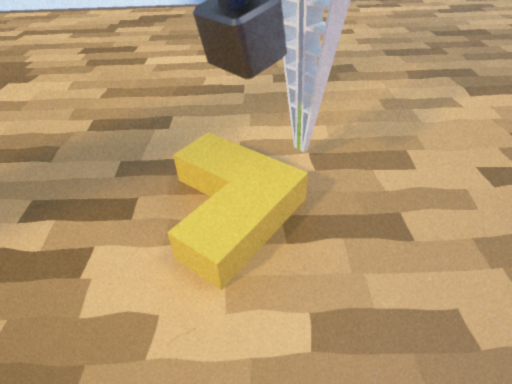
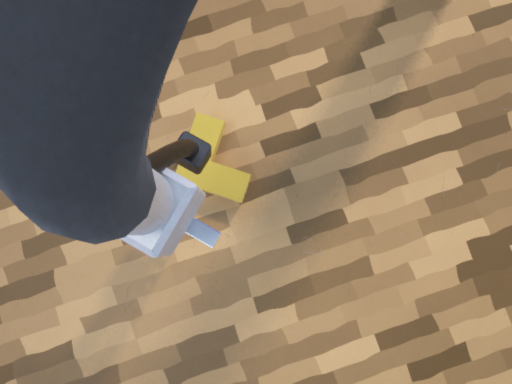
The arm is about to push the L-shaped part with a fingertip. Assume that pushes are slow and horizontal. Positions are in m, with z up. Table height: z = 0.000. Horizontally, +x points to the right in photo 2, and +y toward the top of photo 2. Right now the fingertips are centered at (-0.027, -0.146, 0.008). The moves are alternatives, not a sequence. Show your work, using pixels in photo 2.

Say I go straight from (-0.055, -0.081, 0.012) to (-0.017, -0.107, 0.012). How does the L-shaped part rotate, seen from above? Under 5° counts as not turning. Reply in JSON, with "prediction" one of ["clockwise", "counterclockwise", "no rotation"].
Center of mass: (209, 163)
Path: (159, 153) to (195, 178)
Looking along the push, its line passes 0.021 m right of the center of mass.
Pushing on the right turns it counterclockwise.
Answer: {"prediction": "counterclockwise"}

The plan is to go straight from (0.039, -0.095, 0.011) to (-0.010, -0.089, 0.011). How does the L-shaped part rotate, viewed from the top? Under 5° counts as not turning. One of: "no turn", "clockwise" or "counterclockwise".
Center of mass: (209, 163)
Path: (250, 166) to (202, 161)
Looking along the push, its line passes 0.001 m right of the center of mass.
That leaves almost no lever to turn it.
Answer: no turn

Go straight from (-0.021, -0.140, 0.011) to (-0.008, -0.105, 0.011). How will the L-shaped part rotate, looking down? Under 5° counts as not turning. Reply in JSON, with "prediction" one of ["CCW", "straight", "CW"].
Center of mass: (209, 163)
Path: (191, 210) to (204, 177)
The line of the push goes through the center of mass.
That leaves almost no lever to turn it.
Answer: {"prediction": "straight"}

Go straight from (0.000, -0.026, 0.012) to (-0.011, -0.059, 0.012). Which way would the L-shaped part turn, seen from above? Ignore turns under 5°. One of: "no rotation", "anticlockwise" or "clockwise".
Center of mass: (209, 163)
Path: (212, 102) to (202, 132)
Looking along the push, its line passes 0.018 m right of the center of mass.
Pushing on the right turns it counterclockwise.
Answer: anticlockwise

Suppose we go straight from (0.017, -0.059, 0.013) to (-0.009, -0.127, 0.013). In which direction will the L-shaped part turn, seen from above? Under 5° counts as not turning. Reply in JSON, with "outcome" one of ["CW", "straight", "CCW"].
Center of mass: (209, 163)
Path: (228, 132) to (202, 197)
Looking along the push, its line passes 0.007 m left of the center of mass.
Pushing on the left turns it clockwise.
Answer: {"outcome": "CW"}

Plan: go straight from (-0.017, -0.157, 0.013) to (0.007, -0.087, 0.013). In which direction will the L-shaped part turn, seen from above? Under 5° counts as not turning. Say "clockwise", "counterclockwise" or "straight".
Center of mass: (209, 163)
Path: (195, 227) to (218, 159)
Looking along the push, its line passes 0.008 m right of the center of mass.
Pushing on the right turns it counterclockwise.
Answer: counterclockwise
